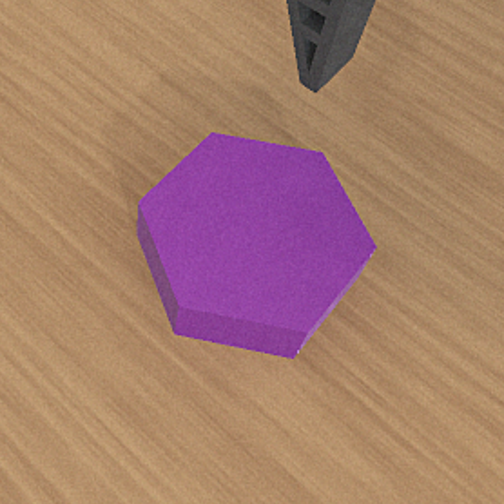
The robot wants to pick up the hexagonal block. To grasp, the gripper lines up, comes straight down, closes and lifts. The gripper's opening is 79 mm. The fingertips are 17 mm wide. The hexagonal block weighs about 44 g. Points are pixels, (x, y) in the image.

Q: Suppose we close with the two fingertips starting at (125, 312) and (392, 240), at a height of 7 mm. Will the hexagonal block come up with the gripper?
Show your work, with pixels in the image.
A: Way in: clear.
The fingers overlap it by 11 mm from their tips.
Width at the pads: 55 mm
Once gripped, the pads press on it head-on.
Weight: about 44 g
Center of mass: (250, 240), 10 mm horizontally from the middle of where it's gripped
The pads can hold that.
Answer: Yes
